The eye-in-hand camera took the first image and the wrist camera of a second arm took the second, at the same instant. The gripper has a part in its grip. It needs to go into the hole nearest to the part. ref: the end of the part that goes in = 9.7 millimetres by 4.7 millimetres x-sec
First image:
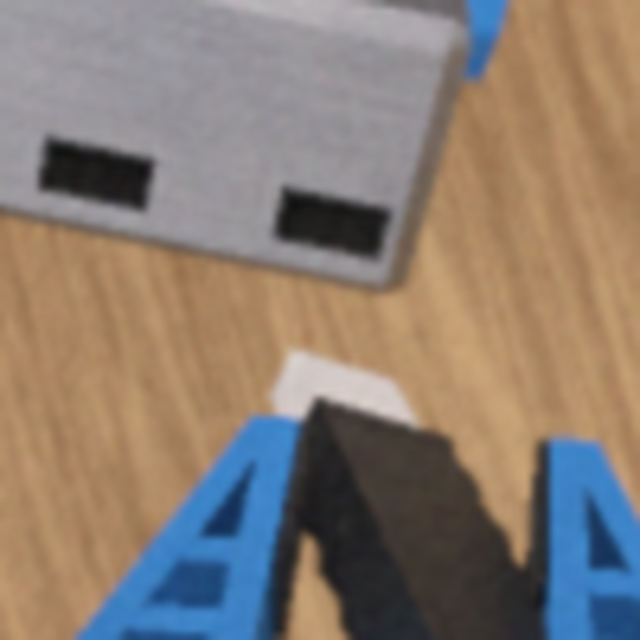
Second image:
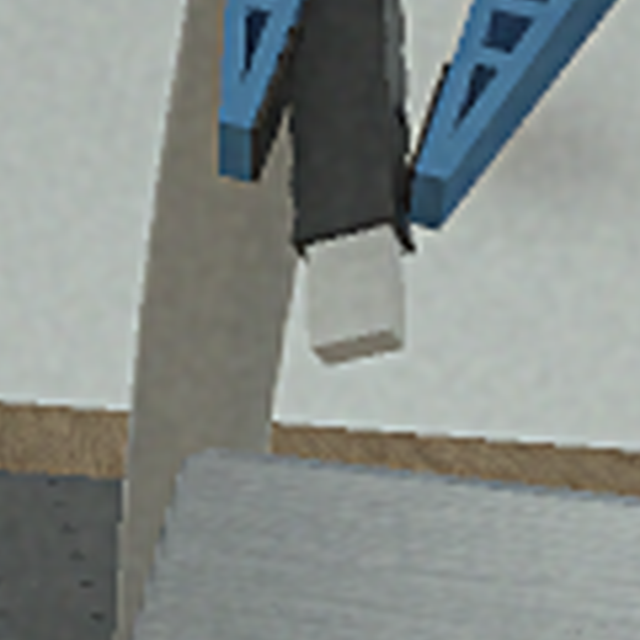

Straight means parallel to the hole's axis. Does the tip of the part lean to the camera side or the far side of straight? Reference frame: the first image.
It leans to the far side, by 5°.
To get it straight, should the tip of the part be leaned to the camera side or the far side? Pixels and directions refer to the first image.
Lean it 5° to the camera side.
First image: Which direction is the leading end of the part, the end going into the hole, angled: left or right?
left
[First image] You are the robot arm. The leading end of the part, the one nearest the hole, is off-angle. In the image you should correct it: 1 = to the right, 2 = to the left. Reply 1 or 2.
1
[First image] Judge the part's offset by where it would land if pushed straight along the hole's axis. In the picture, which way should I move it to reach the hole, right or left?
left
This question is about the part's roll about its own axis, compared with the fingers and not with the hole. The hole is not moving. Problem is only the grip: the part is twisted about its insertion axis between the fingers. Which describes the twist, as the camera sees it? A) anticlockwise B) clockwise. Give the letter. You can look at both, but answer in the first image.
B
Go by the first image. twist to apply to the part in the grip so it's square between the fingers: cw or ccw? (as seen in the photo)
ccw
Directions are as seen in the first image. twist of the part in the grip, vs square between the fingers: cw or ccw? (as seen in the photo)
cw
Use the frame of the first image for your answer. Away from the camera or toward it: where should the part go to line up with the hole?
Toward it
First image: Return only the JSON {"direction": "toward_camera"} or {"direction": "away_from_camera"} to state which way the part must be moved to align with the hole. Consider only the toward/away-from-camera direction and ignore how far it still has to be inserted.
{"direction": "toward_camera"}
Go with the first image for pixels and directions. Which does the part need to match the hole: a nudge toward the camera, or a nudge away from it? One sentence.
It needs a nudge toward the camera.
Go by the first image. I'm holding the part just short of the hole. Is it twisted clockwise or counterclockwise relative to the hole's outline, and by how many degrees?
Clockwise, 12 degrees.
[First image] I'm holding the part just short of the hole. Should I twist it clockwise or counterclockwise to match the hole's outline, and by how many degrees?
Counterclockwise, 12 degrees.
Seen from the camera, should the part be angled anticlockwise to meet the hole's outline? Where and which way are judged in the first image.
Yes
